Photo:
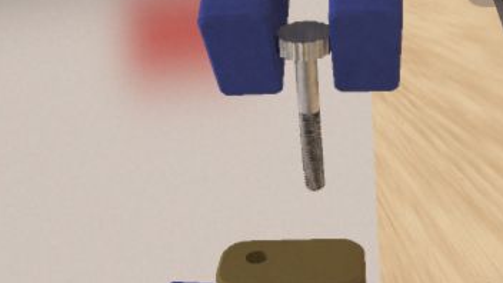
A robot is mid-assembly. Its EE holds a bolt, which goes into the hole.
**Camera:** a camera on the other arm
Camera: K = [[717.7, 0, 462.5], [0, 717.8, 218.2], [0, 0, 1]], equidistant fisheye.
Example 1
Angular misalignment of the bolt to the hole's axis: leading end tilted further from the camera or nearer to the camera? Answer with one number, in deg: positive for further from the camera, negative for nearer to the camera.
7

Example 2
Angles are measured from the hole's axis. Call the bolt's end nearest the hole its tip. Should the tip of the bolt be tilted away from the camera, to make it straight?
No

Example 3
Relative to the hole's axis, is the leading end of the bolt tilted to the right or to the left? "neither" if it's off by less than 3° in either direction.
neither

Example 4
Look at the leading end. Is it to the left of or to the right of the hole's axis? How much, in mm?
9.7 mm right

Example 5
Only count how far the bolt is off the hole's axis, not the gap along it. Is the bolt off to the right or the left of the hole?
It's off to the right.

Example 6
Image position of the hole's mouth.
(256,257)

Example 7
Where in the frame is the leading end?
(314,185)

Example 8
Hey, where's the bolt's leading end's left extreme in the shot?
(304,186)

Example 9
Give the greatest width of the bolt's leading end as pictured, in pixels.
21

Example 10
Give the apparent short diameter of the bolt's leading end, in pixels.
12

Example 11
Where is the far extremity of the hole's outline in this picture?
(256,250)

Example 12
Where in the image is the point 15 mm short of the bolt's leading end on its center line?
(307,93)

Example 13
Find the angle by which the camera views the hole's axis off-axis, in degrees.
56

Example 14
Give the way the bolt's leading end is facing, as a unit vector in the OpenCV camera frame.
[-0.06, 0.78, 0.63]

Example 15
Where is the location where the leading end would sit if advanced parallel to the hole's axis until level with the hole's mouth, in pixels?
(319,253)

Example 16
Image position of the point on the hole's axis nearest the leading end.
(247,189)
